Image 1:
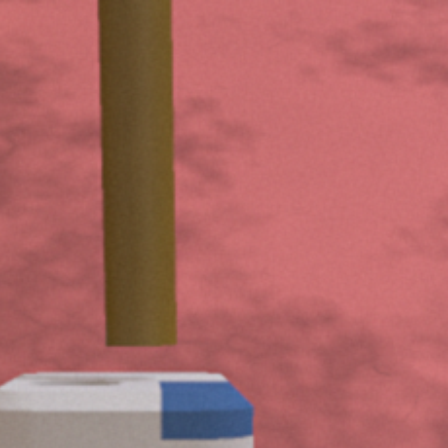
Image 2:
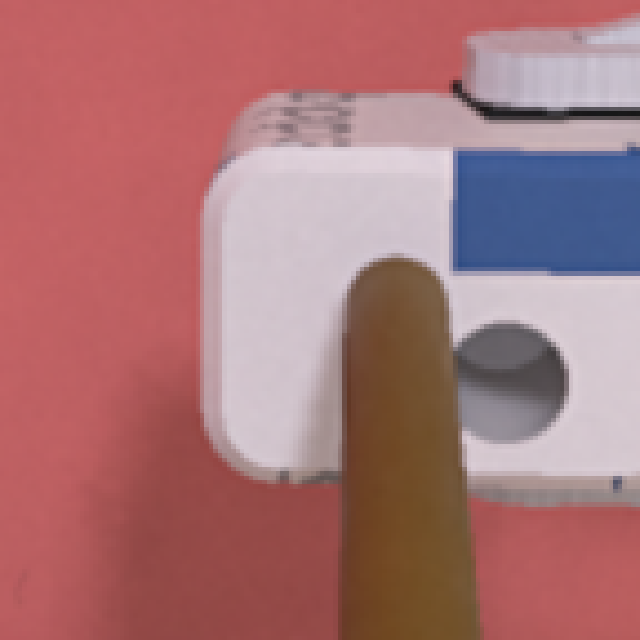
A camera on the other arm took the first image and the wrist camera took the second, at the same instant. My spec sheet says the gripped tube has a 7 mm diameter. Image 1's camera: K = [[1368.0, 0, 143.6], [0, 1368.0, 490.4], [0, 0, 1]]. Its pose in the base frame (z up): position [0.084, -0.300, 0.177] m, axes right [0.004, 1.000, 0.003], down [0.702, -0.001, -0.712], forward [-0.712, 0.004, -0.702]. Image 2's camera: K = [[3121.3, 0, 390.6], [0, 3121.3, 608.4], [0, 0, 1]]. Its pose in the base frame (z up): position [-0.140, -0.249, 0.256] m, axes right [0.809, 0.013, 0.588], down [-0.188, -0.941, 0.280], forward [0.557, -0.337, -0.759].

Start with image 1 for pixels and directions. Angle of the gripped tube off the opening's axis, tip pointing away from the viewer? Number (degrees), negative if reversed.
1.3

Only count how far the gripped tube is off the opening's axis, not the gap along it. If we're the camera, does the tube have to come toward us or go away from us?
toward us

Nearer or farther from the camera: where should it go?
nearer

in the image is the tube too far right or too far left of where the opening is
too far right

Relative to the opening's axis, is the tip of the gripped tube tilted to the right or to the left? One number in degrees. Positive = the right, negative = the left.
1.1
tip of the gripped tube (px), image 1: (141, 345)
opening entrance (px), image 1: (76, 383)
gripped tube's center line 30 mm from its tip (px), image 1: (135, 24)
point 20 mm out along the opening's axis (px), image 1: (74, 161)
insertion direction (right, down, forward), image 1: [0.00, 0.99, 0.13]
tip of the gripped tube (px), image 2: (396, 307)
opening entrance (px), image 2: (505, 383)
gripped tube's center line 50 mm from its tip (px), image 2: (406, 565)
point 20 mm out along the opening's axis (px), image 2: (512, 470)
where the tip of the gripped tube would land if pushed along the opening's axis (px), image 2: (397, 295)
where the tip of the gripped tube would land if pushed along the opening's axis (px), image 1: (141, 378)

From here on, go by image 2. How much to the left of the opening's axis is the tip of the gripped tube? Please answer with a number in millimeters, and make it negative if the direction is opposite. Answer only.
7.4

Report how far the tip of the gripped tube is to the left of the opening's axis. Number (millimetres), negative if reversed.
7.4

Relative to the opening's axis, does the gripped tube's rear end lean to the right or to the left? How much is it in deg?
right, 1.3 degrees
